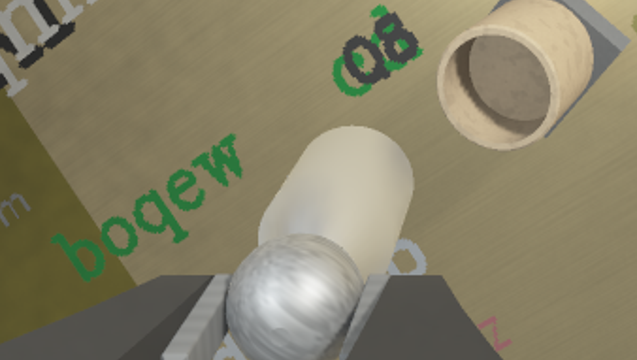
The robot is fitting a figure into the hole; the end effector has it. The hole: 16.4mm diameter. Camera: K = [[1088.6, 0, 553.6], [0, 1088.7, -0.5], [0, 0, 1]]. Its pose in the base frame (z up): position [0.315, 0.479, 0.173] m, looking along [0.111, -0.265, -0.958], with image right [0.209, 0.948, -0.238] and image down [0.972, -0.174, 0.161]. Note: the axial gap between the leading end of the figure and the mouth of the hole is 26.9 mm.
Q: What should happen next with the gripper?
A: Tilt the figure's tail end 16.8 degrees left, pivoting on its leading end. Shift the figure 8.8 mm right and 4.2 mm up in the image. Then slide it straight in.
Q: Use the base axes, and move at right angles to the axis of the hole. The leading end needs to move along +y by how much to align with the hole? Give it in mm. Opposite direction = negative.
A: +9.5
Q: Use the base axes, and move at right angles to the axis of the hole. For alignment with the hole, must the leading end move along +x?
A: no
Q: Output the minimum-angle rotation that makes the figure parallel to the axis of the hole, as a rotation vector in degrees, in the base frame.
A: [17, -3, -1]
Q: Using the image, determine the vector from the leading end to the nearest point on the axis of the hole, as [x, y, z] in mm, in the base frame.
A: [-2.0, 9.5, 0.7]
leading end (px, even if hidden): [355, 180]
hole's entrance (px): [496, 89]
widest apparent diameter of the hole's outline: 114 px
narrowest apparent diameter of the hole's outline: 102 px
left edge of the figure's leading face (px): [301, 179]
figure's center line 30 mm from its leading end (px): [300, 295]
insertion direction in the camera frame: [0.29, -0.22, 0.93]
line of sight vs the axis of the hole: 26.7 degrees
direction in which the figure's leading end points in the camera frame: [0.00, -0.21, 0.98]
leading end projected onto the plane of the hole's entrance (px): [439, 111]
